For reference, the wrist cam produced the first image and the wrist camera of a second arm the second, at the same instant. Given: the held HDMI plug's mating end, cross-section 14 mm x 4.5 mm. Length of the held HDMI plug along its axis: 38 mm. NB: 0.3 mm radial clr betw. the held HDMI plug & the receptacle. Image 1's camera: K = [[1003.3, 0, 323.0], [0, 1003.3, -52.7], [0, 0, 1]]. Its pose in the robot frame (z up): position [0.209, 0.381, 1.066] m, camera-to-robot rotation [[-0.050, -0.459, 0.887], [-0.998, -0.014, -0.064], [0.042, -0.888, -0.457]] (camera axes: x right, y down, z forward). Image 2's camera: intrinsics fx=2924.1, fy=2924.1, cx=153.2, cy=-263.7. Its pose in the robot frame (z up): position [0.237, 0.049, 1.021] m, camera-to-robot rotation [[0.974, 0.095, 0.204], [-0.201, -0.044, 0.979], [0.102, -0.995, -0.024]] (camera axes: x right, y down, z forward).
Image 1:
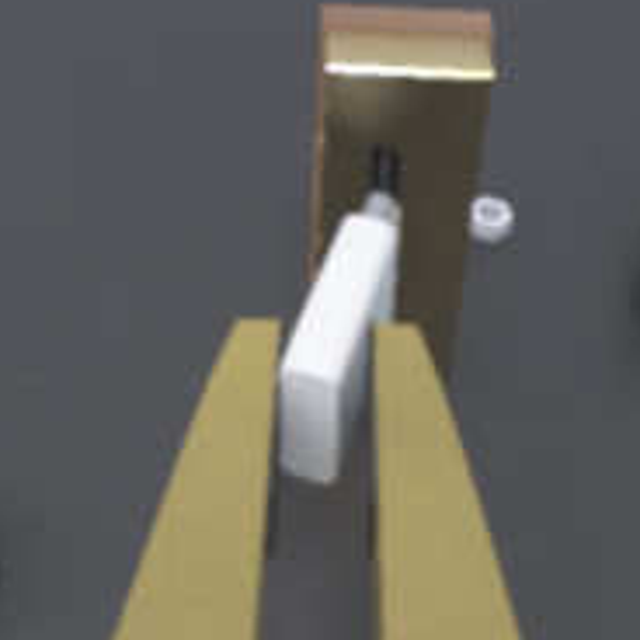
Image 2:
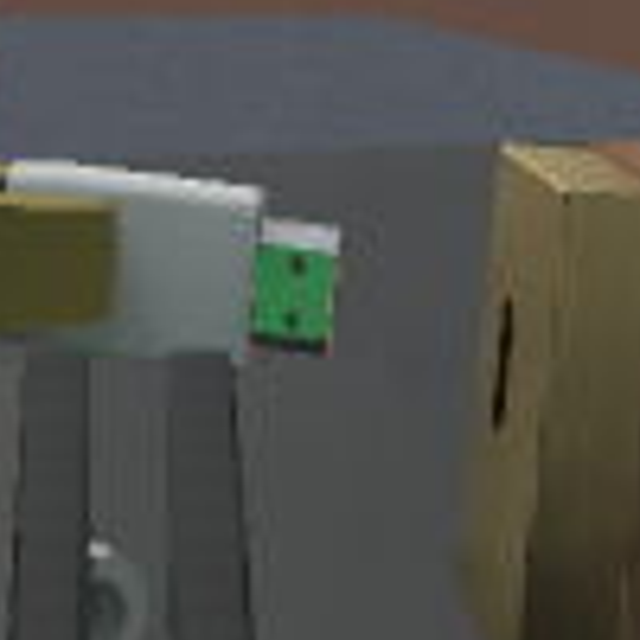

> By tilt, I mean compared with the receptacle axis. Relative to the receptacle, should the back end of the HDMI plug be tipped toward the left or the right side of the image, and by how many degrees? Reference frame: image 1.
Toward the right side, 17 degrees
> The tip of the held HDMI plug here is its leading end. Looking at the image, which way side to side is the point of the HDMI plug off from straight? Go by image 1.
Right
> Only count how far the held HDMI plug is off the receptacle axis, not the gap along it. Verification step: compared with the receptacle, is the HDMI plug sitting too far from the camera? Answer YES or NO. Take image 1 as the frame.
NO
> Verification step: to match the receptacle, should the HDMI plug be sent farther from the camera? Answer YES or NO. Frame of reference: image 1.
YES
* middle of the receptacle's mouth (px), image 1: [384, 179]
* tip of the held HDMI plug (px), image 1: [384, 229]
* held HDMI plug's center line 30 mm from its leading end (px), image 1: [325, 380]
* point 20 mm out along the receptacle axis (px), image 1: [388, 261]
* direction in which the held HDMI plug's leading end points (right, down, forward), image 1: [0.31, -0.43, 0.85]
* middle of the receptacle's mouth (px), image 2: [503, 366]
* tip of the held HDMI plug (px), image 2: [334, 293]
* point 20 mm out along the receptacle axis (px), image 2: [328, 354]
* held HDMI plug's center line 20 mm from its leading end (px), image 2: [158, 270]
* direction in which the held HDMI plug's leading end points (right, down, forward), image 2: [0.98, 0.10, -0.16]
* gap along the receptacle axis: 19.8 mm
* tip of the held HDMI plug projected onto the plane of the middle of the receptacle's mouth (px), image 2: [507, 306]
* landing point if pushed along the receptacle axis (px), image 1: [381, 149]
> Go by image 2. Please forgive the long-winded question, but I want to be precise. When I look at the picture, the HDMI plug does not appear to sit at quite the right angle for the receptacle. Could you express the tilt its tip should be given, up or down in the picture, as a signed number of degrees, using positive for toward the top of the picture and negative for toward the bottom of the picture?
+3°
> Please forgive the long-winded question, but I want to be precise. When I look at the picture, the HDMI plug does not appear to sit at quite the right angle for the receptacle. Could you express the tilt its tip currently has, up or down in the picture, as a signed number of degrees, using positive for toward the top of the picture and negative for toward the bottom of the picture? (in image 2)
-3°
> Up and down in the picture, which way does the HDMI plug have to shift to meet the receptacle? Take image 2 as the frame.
Down
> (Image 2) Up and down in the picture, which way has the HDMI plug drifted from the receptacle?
Up
